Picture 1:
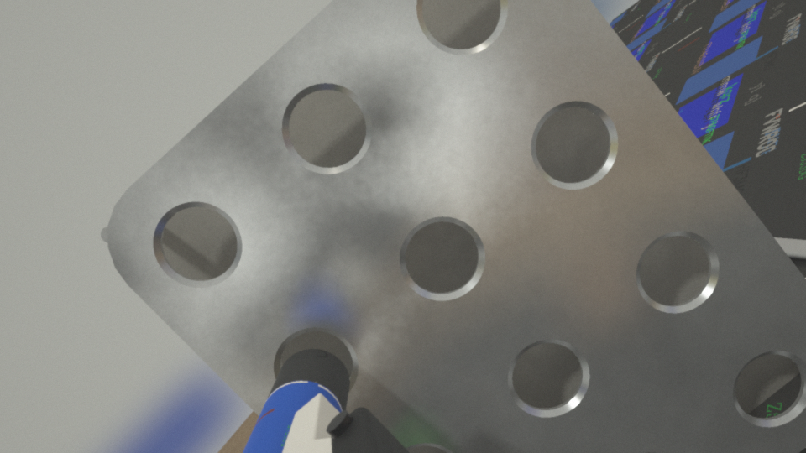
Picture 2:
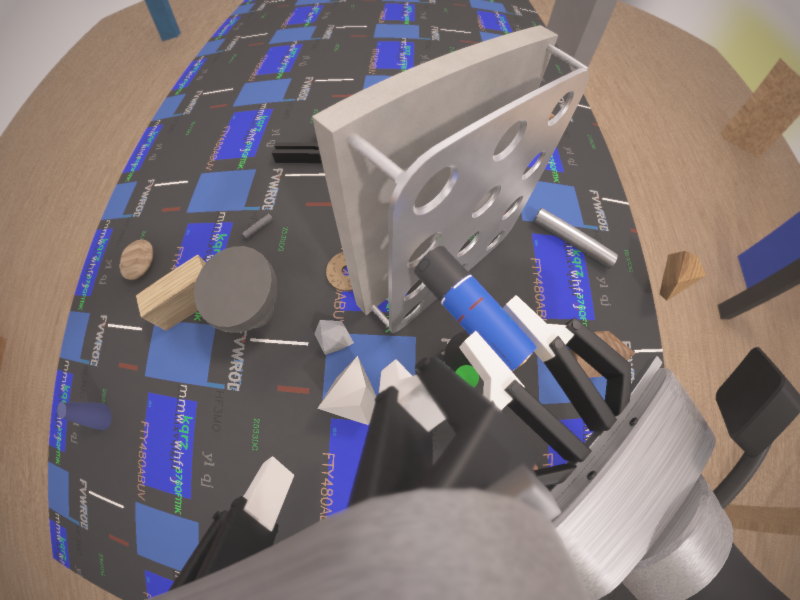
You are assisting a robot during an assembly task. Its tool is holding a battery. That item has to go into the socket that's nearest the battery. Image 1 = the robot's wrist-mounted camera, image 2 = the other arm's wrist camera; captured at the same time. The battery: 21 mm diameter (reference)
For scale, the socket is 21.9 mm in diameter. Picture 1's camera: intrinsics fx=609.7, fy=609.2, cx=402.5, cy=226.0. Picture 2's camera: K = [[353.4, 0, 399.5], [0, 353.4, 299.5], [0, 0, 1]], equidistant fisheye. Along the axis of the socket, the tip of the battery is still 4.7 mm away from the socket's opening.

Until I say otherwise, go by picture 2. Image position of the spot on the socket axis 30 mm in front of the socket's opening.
[466, 290]

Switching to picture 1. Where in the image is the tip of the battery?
[314, 382]

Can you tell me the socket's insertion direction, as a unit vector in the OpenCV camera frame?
[-0.04, -0.16, 0.99]

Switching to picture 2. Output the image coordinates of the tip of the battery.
[429, 259]

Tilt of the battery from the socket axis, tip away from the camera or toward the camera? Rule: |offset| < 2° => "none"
none

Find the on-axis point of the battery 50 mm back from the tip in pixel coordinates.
[494, 331]

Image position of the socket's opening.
[425, 250]

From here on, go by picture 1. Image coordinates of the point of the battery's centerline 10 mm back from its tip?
[309, 398]

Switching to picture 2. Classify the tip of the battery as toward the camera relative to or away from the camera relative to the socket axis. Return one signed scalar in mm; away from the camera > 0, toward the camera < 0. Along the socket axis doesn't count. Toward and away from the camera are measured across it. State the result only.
+0.9

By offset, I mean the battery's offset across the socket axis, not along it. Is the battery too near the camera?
No

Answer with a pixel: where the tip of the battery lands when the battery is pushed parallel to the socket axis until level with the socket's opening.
[422, 253]

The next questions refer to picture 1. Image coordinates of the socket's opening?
[316, 367]

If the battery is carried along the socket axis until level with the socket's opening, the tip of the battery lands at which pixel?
[315, 375]

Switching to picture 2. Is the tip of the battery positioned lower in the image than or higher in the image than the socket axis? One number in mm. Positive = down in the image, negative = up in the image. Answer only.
+2.3

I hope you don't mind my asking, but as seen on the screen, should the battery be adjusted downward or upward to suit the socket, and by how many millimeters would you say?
Upward, 2.3 mm

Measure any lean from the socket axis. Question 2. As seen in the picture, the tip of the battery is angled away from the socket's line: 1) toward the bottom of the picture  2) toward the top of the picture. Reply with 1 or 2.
2

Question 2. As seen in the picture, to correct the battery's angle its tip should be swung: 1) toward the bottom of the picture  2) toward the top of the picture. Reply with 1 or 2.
1

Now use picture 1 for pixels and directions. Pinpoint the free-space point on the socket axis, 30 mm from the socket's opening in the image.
[304, 414]
